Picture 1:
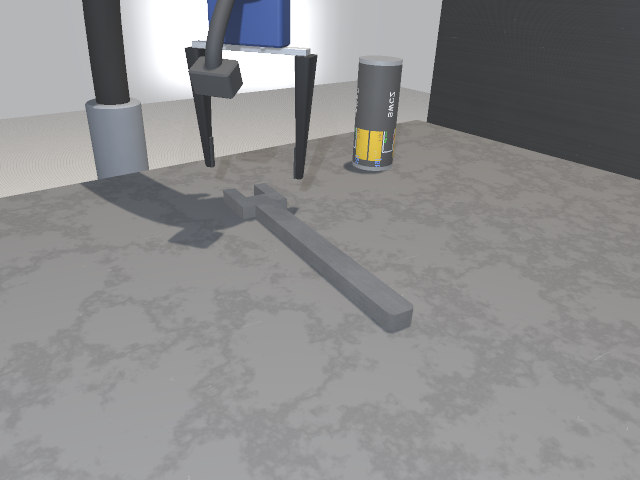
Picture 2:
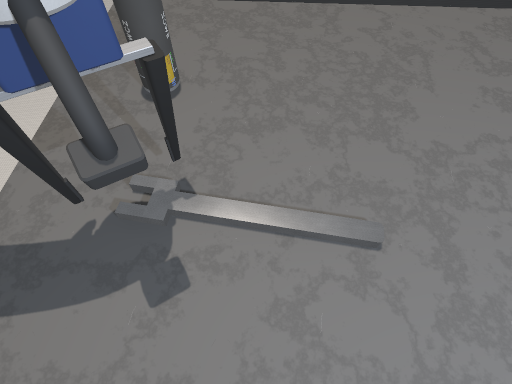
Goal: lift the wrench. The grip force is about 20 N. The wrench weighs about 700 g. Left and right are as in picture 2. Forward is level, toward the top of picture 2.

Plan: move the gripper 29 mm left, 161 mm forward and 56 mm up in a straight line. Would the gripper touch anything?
Yes
